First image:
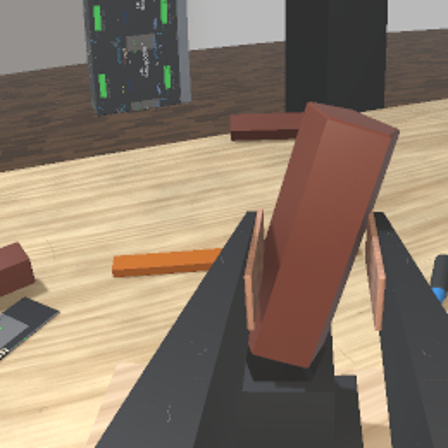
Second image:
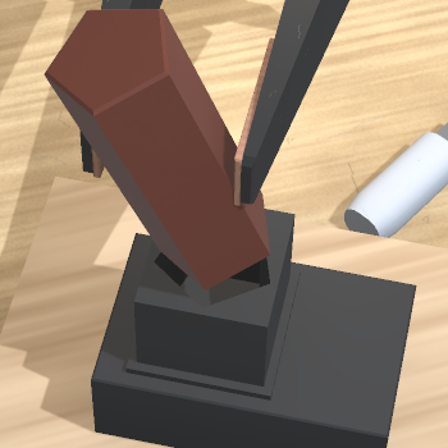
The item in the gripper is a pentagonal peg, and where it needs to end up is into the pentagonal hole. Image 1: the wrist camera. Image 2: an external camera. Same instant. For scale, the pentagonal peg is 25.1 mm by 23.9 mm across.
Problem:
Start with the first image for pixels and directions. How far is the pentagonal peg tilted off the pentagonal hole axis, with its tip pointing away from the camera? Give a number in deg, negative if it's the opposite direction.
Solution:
-7
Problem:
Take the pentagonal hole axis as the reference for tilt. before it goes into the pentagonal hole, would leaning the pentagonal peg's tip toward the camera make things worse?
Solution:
yes
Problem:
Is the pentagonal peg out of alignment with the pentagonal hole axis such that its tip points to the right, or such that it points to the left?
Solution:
left
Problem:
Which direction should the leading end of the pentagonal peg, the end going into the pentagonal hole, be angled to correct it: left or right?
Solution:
right
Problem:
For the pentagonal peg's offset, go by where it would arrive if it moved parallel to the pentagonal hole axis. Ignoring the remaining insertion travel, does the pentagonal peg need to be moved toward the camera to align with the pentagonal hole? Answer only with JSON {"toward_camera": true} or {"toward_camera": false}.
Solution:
{"toward_camera": false}
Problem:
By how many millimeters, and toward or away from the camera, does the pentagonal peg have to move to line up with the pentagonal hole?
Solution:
0.8 mm away from the camera.
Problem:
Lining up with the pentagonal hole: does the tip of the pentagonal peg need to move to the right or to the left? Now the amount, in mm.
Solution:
right, 0.5 mm
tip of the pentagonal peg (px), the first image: (281, 342)
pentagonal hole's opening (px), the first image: (283, 356)
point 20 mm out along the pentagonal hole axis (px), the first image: (281, 301)
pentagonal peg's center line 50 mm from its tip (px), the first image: (335, 180)
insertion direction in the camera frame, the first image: [-0.01, 0.94, 0.34]
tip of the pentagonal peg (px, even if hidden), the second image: (219, 237)
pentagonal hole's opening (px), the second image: (216, 257)
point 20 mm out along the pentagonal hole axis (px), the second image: (217, 201)
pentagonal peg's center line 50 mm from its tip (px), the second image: (140, 106)
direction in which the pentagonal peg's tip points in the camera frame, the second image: [0.27, 0.51, 0.81]
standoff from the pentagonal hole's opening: 6.1 mm
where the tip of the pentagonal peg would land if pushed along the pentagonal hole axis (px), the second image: (219, 254)
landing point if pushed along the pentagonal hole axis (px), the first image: (281, 358)
